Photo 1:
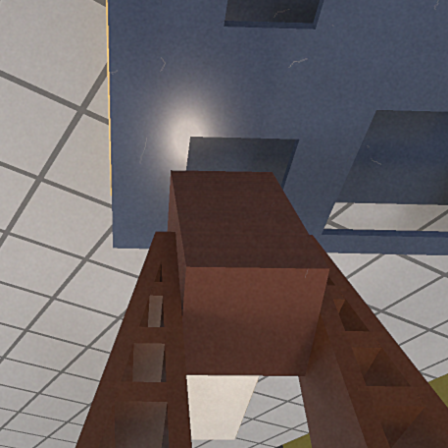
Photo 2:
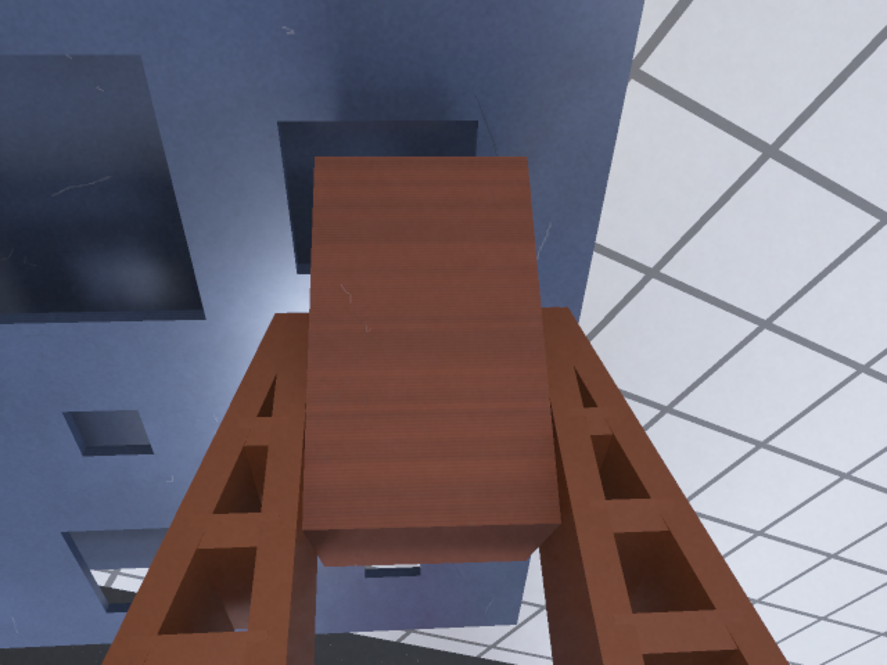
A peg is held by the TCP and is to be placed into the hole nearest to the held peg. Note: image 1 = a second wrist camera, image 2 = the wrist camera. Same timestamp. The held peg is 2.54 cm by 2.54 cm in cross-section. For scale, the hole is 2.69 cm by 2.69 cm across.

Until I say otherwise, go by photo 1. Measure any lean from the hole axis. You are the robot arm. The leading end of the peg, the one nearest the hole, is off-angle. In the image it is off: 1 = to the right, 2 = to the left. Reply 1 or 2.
2

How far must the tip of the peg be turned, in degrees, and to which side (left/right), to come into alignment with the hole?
5 degrees, right

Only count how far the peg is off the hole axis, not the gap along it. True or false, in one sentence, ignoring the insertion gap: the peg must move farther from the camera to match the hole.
False, it must not move farther from the camera.

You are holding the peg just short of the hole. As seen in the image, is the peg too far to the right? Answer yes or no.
No

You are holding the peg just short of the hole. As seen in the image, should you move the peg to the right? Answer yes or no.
Yes

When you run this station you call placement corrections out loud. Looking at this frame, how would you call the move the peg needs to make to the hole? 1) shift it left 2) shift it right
2

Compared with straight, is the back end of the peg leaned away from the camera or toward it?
Toward the camera
